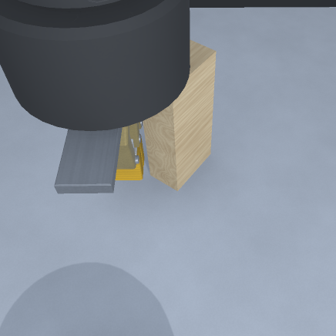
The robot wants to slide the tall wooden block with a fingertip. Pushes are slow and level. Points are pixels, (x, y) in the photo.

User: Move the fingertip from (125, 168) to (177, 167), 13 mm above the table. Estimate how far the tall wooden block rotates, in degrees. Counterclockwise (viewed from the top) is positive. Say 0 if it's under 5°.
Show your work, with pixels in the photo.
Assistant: In the photo, it goes mostly right.
The center of mass is at (179, 120). Projected to the push's height, it's at (180, 151).
The push's line passes below the center of mass.
Pushing right, below the center of mass, turns it counterclockwise.
Answer: 36
